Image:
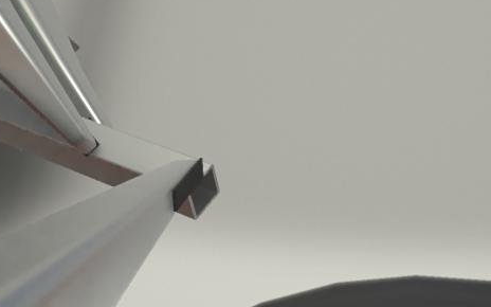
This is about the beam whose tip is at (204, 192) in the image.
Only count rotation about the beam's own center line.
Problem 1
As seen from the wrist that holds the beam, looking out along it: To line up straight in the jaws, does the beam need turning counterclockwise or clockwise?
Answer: clockwise
